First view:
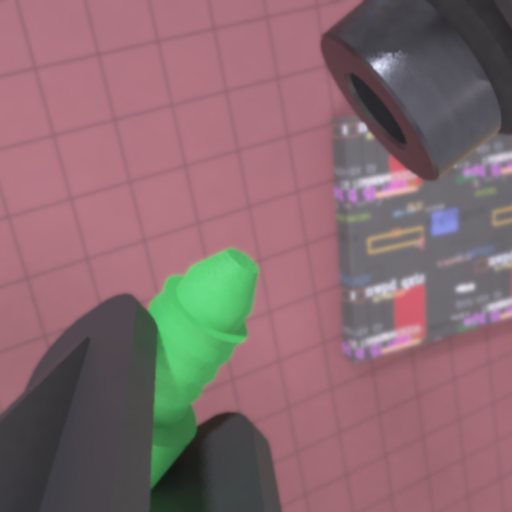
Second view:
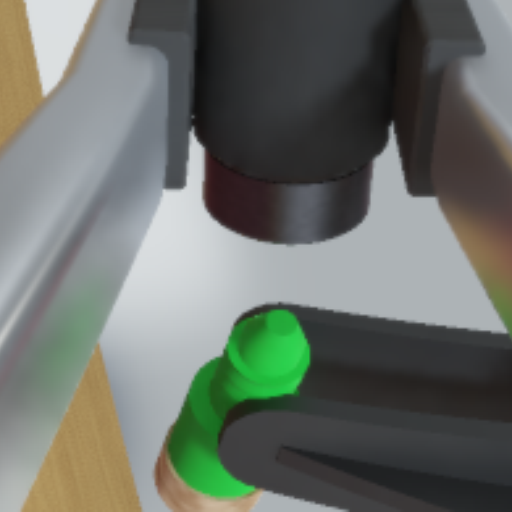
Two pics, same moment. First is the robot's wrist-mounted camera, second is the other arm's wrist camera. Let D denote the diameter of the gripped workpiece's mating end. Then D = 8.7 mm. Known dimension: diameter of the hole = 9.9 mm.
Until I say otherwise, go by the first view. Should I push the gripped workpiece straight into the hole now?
Not yet. Tilt the gripped workpiece's rear end 14° up in the image and 17° toward the camera, pivoting on its tip. Move the gripped workpiece 3.7 mm up in the image and 0.7 mm toward the camera. Then slide it straight in.
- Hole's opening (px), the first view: [375, 111]
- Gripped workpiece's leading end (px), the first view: [243, 260]
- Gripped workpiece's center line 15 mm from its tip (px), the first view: [172, 354]
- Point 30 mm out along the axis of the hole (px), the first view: [163, 282]
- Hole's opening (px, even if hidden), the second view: [285, 202]
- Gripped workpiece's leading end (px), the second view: [281, 322]
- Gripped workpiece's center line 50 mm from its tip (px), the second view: [209, 475]
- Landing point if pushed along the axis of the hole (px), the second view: [291, 187]
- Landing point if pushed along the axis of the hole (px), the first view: [395, 138]
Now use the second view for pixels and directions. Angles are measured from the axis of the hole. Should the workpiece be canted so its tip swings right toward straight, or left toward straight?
Left
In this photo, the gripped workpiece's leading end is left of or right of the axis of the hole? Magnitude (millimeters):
Right, 0.6 mm
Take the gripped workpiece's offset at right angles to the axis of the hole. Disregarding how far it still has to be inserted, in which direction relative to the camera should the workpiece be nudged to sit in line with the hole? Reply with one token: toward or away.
toward
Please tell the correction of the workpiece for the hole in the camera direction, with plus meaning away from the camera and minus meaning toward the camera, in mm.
-3.7 mm
